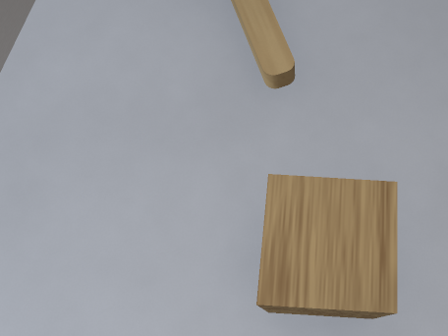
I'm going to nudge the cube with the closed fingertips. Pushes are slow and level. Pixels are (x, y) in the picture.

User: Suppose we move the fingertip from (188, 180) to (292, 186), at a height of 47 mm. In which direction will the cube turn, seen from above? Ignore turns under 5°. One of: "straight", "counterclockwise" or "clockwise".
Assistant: clockwise

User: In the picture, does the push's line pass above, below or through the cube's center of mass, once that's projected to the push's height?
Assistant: Above it

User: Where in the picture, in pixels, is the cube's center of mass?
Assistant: (326, 254)

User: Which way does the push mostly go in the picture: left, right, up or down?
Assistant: right
